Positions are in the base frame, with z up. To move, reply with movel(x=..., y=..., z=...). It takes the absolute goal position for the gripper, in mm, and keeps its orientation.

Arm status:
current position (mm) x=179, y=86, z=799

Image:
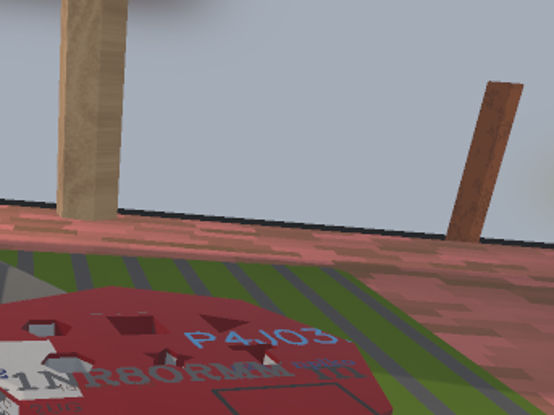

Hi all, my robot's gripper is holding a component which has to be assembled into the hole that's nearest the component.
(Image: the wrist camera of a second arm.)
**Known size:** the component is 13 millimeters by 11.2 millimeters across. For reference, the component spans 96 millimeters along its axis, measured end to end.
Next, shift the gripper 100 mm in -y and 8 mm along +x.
movel(x=187, y=-14, z=799)
